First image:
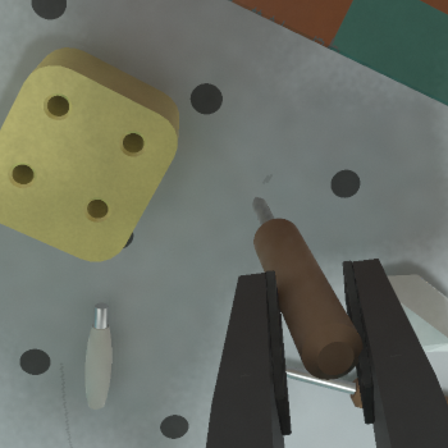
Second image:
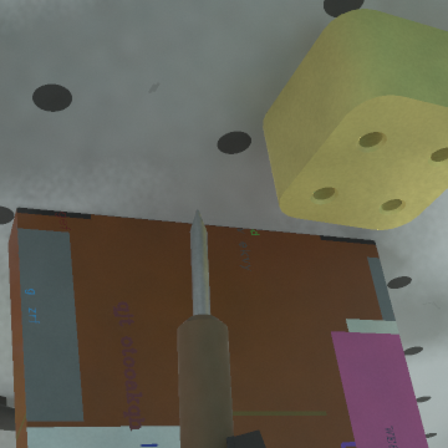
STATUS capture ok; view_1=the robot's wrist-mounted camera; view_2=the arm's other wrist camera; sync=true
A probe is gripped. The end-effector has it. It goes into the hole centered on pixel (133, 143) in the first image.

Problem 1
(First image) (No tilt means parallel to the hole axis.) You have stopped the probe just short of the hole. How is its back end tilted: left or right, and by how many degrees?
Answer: Right, 6°
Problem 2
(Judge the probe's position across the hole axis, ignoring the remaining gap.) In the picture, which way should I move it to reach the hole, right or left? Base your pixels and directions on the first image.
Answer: left
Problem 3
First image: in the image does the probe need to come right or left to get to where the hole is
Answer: left
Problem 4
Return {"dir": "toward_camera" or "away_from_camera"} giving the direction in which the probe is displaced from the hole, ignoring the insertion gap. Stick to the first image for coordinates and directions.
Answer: {"dir": "away_from_camera"}
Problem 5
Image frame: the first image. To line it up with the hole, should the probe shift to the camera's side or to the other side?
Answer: the camera's side
